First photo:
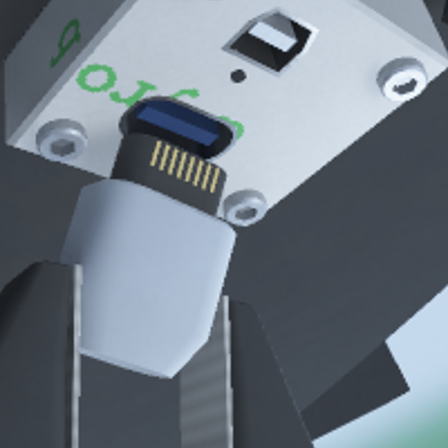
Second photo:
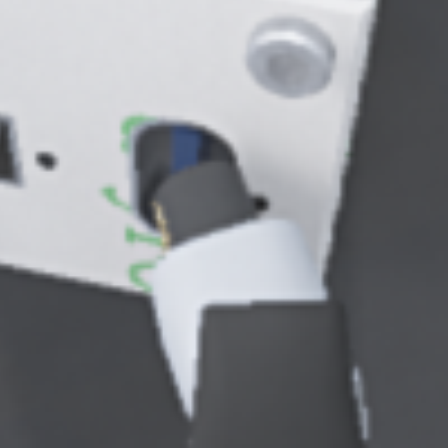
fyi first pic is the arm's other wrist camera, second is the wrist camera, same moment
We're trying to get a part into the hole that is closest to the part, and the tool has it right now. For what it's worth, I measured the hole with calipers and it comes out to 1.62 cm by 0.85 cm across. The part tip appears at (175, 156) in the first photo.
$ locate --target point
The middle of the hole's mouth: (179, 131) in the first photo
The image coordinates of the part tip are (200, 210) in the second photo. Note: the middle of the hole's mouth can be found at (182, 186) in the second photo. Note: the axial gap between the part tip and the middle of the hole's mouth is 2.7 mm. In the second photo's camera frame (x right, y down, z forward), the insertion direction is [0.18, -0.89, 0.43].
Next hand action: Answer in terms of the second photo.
Swing the part's tail end 30 degrees left, pivoting on its leading end. Twist it 5 degrees clockwise, as seen from its tail end. Shift the part 2 mm left and 1 mm away from the camera. Then slide it straight in.
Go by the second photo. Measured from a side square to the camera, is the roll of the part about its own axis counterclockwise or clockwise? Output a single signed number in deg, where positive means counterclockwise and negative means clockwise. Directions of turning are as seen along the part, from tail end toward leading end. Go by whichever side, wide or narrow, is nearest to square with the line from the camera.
-7
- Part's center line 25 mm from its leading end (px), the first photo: (124, 332)
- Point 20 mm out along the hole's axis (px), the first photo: (201, 252)
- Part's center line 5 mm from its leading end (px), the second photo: (218, 258)
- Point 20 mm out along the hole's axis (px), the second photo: (131, 374)
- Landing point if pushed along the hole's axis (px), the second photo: (207, 187)
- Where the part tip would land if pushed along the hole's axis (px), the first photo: (172, 141)
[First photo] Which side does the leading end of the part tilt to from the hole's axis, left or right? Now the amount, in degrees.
Right, 25 degrees
